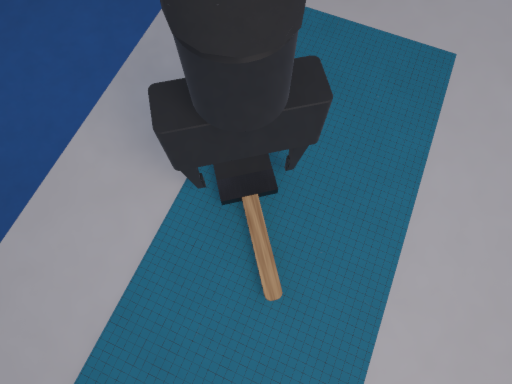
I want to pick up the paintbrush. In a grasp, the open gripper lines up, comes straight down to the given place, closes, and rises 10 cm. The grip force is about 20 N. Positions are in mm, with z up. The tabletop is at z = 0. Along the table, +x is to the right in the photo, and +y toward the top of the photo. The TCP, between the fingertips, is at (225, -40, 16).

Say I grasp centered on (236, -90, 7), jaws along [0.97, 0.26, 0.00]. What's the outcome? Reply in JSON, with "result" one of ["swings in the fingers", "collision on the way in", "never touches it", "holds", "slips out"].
{"result": "holds"}
